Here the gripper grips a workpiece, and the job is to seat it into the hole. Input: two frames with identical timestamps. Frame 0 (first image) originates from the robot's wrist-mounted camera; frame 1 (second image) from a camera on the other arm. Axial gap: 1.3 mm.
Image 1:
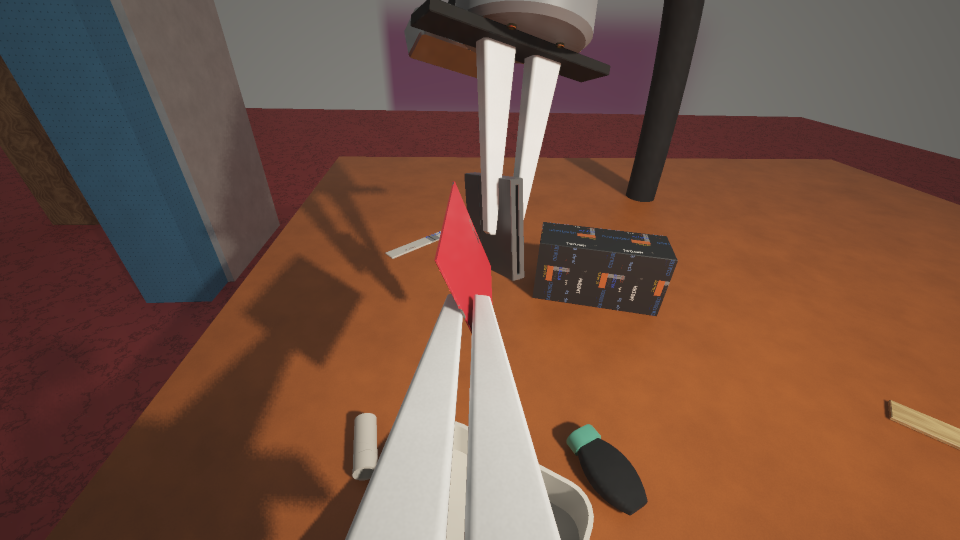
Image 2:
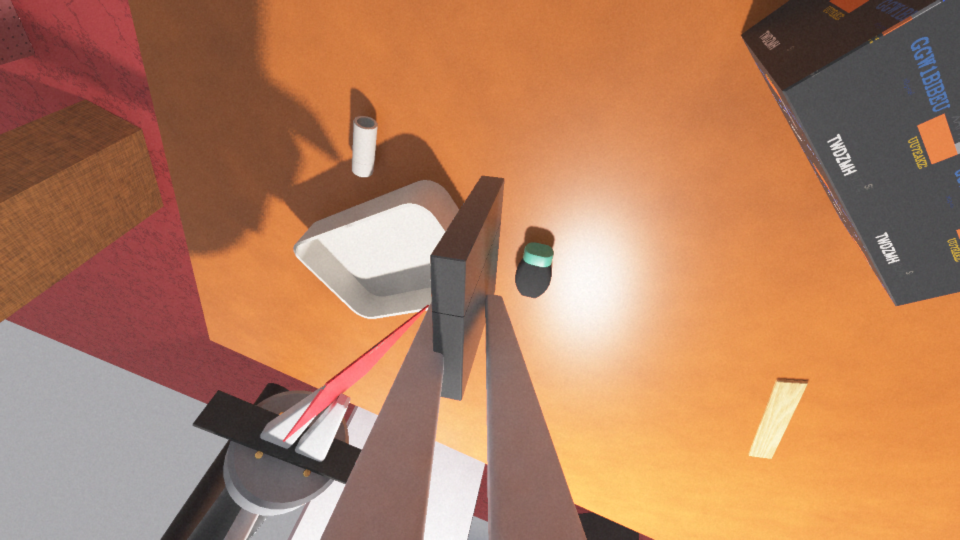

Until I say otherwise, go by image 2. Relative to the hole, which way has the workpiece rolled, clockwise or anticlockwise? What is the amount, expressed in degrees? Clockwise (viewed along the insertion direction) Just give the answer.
Anticlockwise, 20°
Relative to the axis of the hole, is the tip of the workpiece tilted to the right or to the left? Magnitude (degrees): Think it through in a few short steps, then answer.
Tip at x=385, y=338
50 mm back along its center line: x=348, y=381
If it were straight, that would be at x=395, y=418
The difference has a component of 48.8 px to the left
At about 2.21 px/mm, that's 48.8 / 2.21 = 22.1 mm
Its tail end leans asin(22.1 / 50) = 26° that way, so its tip points to the right
Final answer: Right, 26°
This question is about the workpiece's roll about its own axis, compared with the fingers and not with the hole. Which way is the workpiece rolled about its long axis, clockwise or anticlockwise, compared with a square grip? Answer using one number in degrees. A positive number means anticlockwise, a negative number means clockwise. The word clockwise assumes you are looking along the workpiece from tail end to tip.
25
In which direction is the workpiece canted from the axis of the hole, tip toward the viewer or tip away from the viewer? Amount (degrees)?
Toward, 22°
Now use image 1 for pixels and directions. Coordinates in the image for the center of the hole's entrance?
x=517, y=231
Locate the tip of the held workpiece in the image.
x=473, y=226
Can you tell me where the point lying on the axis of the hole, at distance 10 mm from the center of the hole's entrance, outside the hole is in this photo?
x=528, y=234
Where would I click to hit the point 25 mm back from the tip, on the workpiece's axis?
x=471, y=246
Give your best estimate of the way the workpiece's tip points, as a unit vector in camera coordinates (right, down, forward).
[0.01, -0.50, 0.87]
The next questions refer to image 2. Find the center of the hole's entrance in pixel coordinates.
x=469, y=334
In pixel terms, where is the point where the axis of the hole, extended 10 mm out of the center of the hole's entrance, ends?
x=469, y=352
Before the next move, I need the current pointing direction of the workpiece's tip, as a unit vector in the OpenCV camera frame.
[0.52, -0.53, -0.67]
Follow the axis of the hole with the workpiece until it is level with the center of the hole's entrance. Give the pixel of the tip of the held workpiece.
x=384, y=336
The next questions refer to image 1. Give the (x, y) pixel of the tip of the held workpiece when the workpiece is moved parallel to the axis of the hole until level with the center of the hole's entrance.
x=471, y=225
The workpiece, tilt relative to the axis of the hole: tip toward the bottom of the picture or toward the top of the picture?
Up
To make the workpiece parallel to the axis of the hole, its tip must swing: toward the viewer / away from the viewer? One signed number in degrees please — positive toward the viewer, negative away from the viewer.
26
